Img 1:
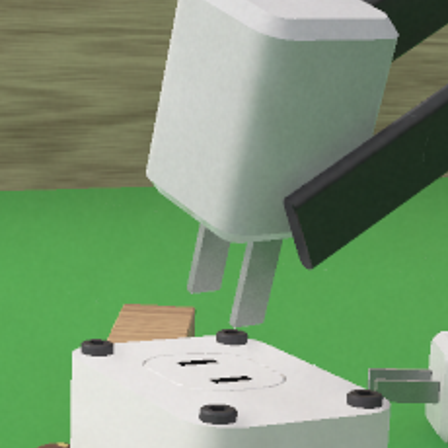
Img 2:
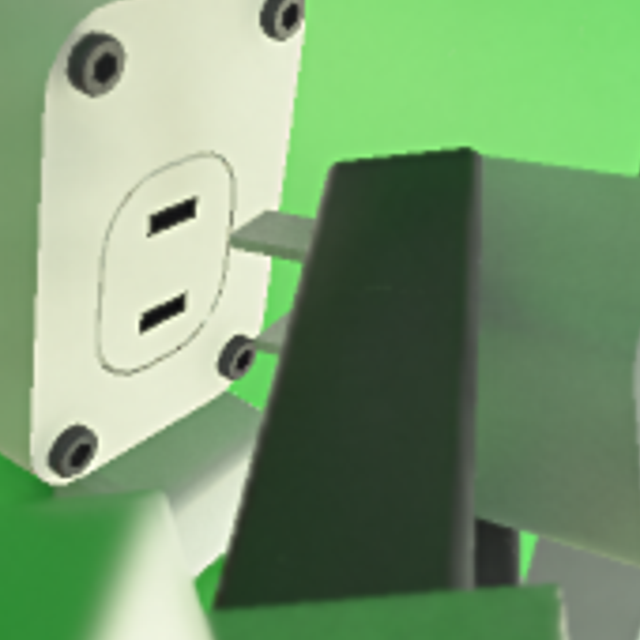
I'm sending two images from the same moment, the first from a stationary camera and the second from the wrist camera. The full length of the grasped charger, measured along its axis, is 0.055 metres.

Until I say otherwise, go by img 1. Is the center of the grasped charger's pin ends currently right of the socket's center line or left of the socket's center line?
right
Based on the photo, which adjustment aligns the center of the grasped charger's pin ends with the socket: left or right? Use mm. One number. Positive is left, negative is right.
1
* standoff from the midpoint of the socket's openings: 12 mm
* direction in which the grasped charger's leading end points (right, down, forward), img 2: [-0.84, -0.17, 0.51]
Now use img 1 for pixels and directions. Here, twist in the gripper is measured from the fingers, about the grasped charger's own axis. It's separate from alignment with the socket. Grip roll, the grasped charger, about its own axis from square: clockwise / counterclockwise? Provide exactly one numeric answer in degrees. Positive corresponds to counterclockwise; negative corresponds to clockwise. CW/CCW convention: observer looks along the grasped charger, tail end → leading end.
0
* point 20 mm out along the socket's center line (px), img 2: (307, 340)
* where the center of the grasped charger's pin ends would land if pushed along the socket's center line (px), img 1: (221, 376)
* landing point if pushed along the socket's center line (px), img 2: (174, 235)
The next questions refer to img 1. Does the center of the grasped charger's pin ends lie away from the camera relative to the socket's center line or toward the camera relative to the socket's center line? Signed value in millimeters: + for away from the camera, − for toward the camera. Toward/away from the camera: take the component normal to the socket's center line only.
-4
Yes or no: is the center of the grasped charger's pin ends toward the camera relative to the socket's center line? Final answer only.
yes
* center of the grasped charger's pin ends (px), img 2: (258, 279)
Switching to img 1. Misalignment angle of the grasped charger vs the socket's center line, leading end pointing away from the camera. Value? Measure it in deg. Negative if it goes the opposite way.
13
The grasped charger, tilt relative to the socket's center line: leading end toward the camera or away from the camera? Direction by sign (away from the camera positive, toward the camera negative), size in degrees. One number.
13
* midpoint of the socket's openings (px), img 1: (214, 370)
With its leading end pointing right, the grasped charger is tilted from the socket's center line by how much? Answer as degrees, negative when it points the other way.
-9
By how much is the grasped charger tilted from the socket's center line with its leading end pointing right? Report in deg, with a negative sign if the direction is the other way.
-9
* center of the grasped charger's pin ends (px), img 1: (224, 307)
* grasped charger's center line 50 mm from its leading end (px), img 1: (286, 26)
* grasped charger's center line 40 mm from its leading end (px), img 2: (583, 351)
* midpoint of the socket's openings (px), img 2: (168, 265)
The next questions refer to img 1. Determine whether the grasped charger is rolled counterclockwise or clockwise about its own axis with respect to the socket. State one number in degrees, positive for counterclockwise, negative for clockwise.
10
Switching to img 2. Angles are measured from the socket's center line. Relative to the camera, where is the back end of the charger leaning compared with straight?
Toward the camera
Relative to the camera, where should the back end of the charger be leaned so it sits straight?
Away from the camera
